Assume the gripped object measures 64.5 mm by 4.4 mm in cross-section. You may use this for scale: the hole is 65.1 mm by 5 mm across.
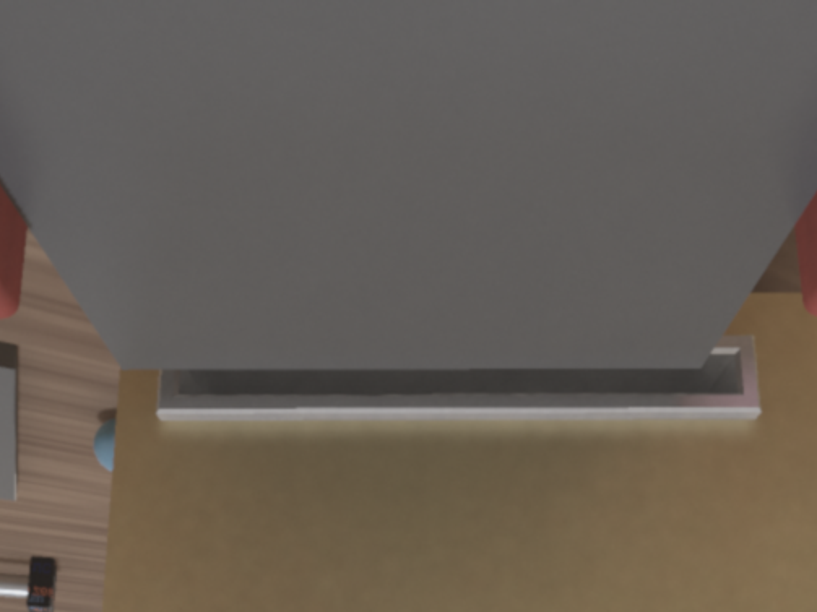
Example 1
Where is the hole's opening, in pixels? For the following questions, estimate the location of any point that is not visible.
[458, 372]
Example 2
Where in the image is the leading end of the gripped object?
[411, 352]
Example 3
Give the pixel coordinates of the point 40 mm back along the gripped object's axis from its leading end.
[410, 41]
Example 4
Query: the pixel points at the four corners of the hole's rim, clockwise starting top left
[179, 353], [736, 351], [739, 391], [177, 392]
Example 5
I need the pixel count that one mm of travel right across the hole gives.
8.6
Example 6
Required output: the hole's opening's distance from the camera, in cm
10.5 cm
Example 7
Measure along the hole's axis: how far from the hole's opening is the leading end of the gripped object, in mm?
3.8 mm
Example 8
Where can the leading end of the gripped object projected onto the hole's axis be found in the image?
[460, 355]
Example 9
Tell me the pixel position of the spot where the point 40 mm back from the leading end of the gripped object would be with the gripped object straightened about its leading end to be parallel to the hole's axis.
[410, 41]
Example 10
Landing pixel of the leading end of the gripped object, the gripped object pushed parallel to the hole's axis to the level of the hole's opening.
[411, 369]
